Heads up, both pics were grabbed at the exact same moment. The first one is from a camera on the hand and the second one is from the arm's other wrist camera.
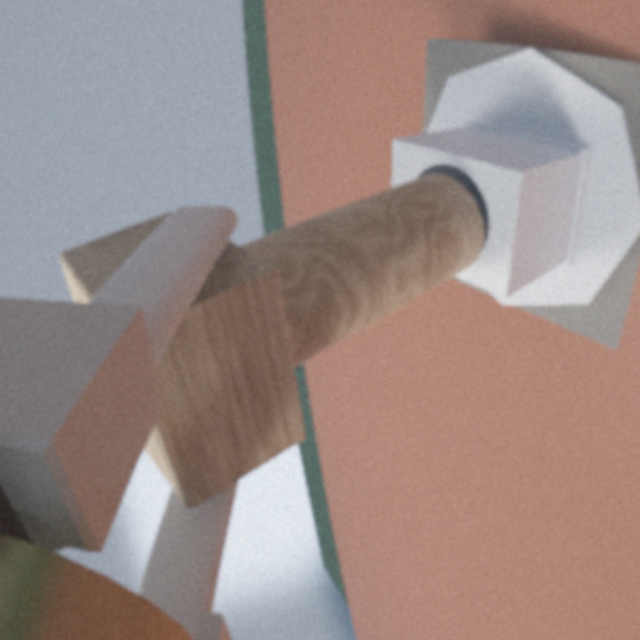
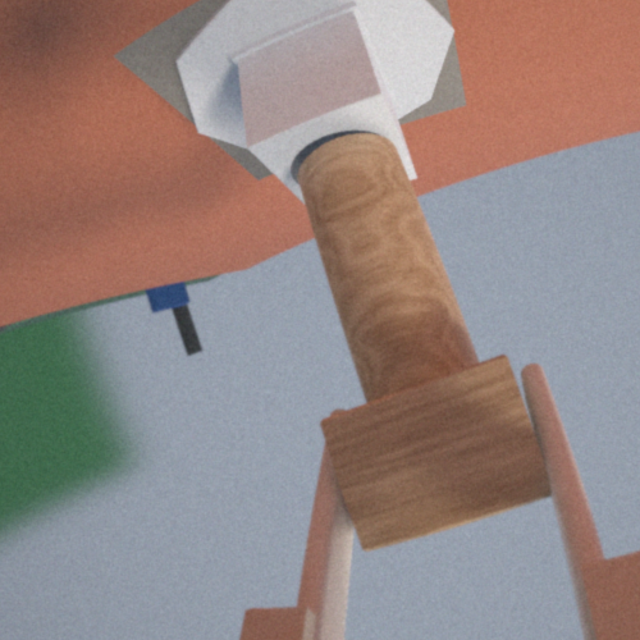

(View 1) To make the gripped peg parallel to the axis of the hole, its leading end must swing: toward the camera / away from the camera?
Away
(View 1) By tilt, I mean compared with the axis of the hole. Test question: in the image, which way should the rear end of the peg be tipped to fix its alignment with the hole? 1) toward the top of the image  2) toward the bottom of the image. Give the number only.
1
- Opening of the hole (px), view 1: [447, 214]
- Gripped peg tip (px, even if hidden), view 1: [444, 222]
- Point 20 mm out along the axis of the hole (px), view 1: [413, 226]
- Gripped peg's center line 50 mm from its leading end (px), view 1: [350, 266]
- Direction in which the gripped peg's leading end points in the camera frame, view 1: [0.70, -0.35, 0.62]
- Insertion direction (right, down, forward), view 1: [0.70, -0.29, 0.65]
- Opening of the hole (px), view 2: [341, 163]
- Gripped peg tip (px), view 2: [347, 165]
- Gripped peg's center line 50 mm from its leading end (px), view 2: [385, 272]
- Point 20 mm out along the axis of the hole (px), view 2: [351, 203]
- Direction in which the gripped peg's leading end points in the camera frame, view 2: [-0.32, -0.94, 0.10]
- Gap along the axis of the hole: 3 mm
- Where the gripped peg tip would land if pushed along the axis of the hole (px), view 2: [346, 159]
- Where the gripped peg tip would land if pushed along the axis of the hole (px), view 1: [449, 220]
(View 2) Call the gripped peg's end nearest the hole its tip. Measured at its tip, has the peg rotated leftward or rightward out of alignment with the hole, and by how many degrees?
Leftward, 4°
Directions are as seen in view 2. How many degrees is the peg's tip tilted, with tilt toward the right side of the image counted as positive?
-4°
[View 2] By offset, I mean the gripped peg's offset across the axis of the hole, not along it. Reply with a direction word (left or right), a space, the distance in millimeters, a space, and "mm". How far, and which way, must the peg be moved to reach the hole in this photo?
left 2 mm
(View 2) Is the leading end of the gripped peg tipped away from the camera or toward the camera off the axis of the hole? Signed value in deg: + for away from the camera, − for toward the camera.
1
